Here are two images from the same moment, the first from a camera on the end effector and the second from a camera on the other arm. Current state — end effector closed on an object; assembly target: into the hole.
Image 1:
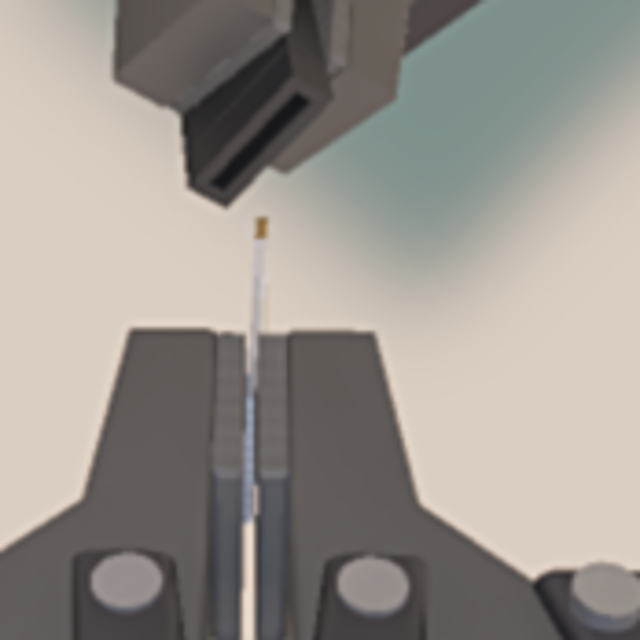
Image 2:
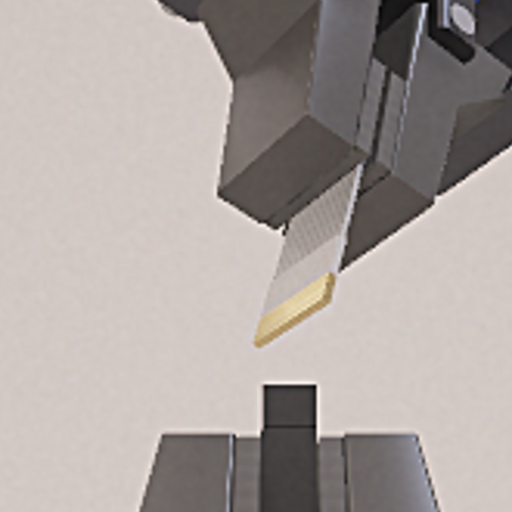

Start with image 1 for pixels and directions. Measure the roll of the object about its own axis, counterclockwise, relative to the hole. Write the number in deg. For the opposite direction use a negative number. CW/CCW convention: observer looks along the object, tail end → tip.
38
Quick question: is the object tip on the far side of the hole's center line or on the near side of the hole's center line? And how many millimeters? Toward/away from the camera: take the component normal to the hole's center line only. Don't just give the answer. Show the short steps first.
Image 1: tip at [261, 277], hole at [258, 145]
Image 2: tip at [289, 324], hole at [289, 437]
Let g be the gap along the axis, d the offset away from image 1's camera, and s the offset to the right in image 1
s ≈ -1.8 mm
In image 1 it looks 12.7 mm out along the axis: 0.64 g + 0.77 d + 0.01 s = 12.7
In image 2 it looks 13.2 mm out along the axis: 0.81 g - 0.41 d + 0.41 s = 13.2
Solving: g = 18.0 mm, d = 1.6 mm
So: Far side, 1.6 mm
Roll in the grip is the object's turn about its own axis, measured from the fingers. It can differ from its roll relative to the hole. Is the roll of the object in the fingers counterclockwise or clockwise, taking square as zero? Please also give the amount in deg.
0°
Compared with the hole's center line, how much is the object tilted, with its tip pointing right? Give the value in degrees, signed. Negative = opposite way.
7
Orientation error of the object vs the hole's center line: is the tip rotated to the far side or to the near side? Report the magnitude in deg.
Far side, 11°
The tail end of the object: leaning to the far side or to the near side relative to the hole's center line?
Near side
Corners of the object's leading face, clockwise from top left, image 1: [256, 216], [267, 216], [265, 334], [254, 333]
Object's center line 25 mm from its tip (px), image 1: [250, 446]
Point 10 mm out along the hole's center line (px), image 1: [268, 208]
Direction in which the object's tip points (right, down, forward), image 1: [0.06, -0.57, 0.82]
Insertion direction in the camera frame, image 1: [-0.08, -0.70, 0.71]
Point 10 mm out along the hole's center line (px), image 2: [289, 364]
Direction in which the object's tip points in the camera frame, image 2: [-0.22, 0.81, -0.54]
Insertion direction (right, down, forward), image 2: [-0.01, 0.80, -0.60]
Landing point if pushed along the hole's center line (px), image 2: [290, 449]
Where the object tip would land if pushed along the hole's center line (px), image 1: [244, 159]
